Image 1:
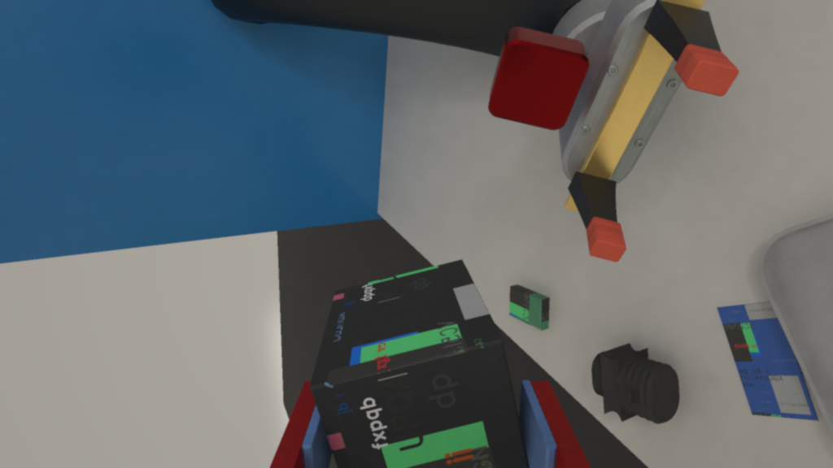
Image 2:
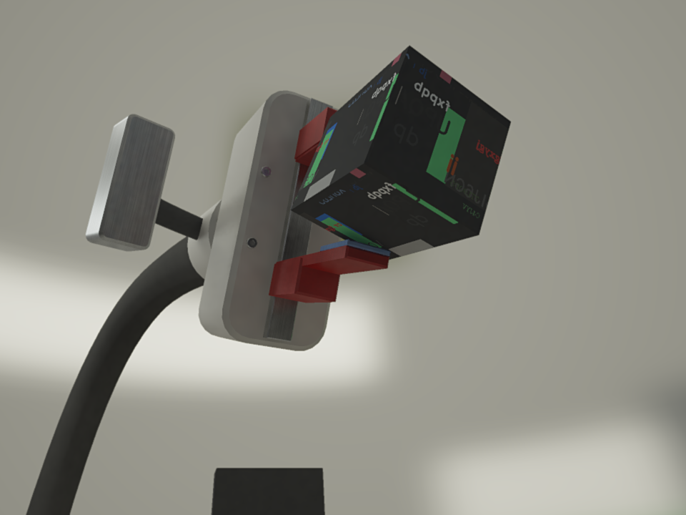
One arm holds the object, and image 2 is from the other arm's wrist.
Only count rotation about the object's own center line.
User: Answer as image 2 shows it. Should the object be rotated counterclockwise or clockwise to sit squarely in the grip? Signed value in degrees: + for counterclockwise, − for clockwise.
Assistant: 13
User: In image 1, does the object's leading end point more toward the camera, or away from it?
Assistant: Away
